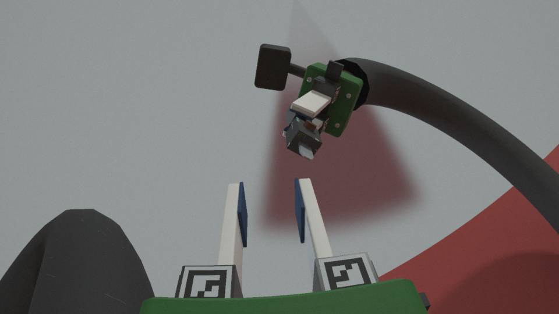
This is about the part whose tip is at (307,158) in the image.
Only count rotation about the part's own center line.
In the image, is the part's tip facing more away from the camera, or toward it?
toward
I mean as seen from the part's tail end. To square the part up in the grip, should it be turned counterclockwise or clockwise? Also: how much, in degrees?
17° clockwise
